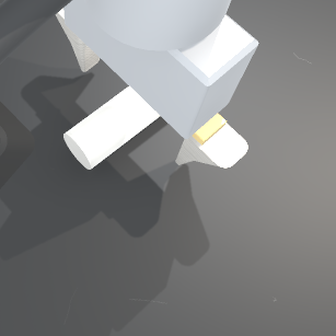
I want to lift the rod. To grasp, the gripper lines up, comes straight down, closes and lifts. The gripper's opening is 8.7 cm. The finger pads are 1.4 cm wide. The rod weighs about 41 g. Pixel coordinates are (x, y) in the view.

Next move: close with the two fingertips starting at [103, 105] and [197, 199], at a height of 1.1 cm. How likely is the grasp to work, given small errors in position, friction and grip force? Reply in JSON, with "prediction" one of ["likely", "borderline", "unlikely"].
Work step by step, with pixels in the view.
Way in: clear.
The fingers overlap it by 1.8 cm from their tips.
Width at the pads: 2.8 cm
Once gripped, the pads press on it head-on.
Weight: about 41 g
Center of mass: [121, 118], 0.1 cm horizontally from the middle of where it's gripped
The pads can hold that.
Answer: {"prediction": "likely"}
